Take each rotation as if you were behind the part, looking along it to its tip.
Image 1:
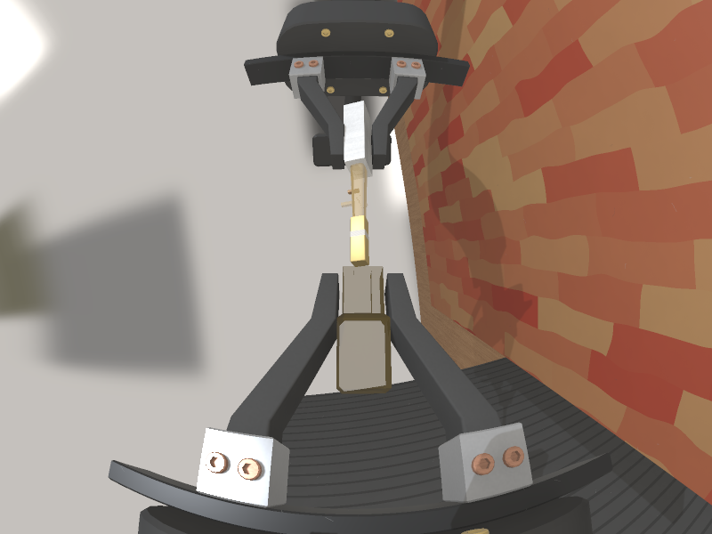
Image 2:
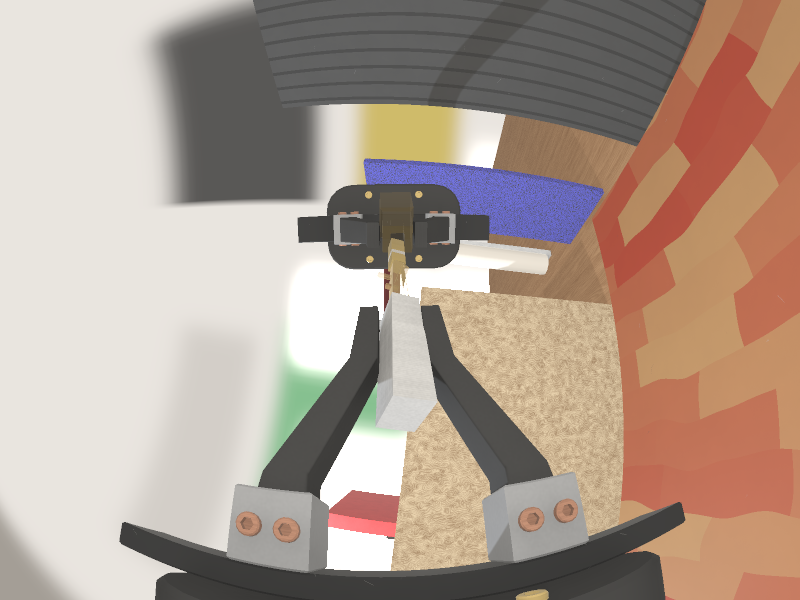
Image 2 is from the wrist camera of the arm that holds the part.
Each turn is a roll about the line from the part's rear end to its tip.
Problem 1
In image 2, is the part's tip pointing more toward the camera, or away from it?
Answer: Away
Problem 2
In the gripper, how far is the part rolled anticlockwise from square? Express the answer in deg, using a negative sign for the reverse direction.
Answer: -17
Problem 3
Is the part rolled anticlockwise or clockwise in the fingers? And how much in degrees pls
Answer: Clockwise, 17 deg
